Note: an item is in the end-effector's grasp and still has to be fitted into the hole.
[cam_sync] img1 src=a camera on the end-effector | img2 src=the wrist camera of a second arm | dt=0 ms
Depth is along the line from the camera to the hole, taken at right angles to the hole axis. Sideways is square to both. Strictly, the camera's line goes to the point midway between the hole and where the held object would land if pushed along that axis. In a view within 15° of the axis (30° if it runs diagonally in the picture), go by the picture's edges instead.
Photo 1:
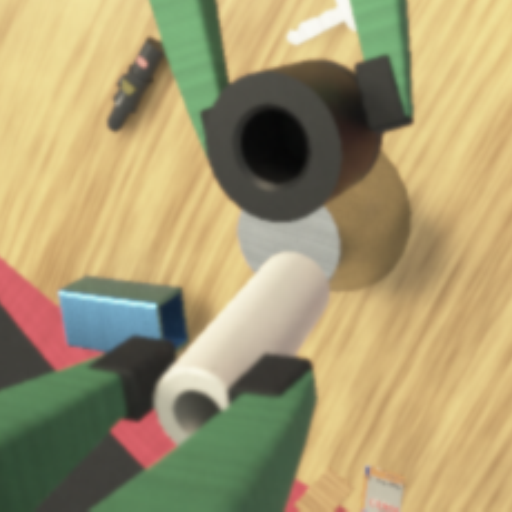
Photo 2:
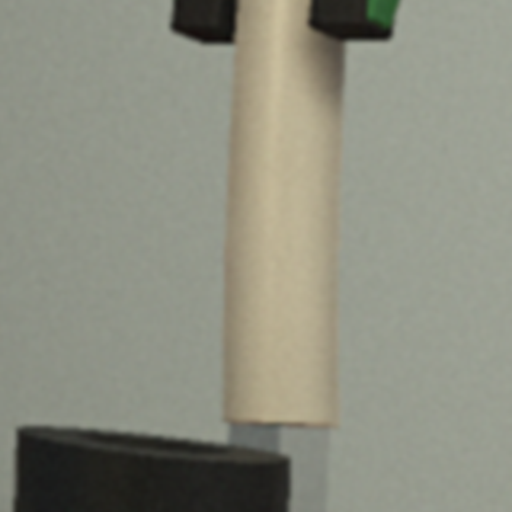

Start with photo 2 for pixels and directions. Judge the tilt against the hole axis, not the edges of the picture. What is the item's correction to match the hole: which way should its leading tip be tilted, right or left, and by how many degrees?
Left, 3.2 degrees

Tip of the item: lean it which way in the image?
Left

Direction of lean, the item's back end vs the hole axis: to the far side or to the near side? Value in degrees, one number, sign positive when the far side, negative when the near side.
+4.9

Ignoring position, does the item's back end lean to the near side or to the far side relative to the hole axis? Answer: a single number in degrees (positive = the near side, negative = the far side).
-4.9

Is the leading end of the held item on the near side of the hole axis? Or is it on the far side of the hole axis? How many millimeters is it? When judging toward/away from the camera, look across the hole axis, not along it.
far side, 22 mm

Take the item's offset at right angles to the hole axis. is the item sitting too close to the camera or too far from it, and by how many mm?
too far from the camera, 22 mm

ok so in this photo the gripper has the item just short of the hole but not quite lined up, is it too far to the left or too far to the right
too far to the right

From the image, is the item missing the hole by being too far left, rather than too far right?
No
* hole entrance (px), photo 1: [271, 147]
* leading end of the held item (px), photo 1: [294, 287]
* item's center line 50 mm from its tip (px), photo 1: [212, 395]
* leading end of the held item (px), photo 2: [281, 424]
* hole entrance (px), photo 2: [153, 444]
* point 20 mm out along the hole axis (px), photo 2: [166, 246]
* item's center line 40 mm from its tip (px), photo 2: [288, 89]
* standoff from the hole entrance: 2 mm
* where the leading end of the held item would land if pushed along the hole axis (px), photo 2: [280, 443]
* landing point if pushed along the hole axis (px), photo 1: [298, 284]
